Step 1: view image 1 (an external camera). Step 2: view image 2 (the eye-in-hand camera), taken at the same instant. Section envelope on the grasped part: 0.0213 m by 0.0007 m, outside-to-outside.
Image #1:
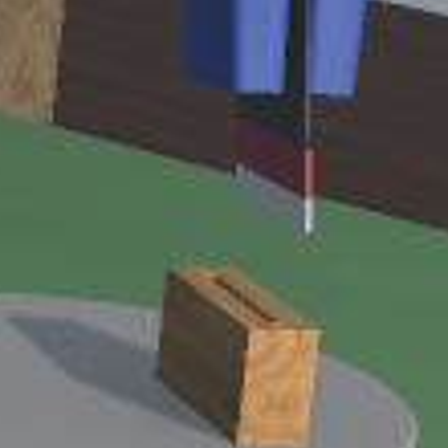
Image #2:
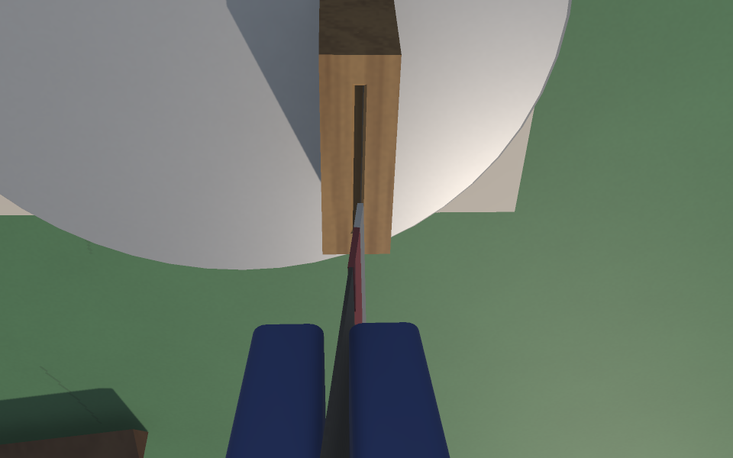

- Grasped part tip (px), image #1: (273, 213)
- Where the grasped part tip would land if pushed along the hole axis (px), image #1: (262, 311)
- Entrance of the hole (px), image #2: (358, 164)
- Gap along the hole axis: 12.3 mm
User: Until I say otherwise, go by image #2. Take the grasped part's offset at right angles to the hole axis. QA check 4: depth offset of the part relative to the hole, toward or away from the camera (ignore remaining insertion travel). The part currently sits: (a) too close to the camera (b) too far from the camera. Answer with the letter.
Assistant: b
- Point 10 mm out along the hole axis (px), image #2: (360, 218)
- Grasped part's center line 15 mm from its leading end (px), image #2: (348, 379)
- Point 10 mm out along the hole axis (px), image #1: (250, 218)
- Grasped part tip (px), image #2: (362, 276)
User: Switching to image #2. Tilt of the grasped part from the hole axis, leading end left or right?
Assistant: Right
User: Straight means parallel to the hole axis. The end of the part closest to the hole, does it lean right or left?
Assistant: It leans right.
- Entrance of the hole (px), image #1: (241, 297)
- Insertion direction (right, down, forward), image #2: [-0.04, -0.66, 0.75]
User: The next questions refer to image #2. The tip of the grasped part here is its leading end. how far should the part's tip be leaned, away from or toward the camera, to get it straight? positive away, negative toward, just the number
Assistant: -2°
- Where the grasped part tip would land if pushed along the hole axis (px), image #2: (359, 207)
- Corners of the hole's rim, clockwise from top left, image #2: (354, 86), (364, 86), (360, 231), (352, 231)
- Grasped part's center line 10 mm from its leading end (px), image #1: (272, 132)
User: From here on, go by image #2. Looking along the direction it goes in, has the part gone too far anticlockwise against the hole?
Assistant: Yes
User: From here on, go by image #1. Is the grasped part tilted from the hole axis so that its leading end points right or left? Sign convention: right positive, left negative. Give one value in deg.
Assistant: 7
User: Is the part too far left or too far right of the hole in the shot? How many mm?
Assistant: Right, 2.7 mm
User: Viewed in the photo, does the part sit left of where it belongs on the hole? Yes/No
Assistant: No
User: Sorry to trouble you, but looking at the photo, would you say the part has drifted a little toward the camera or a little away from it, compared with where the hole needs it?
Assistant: toward
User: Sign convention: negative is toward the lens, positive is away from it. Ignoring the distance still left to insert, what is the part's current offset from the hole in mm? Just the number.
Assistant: -6.1
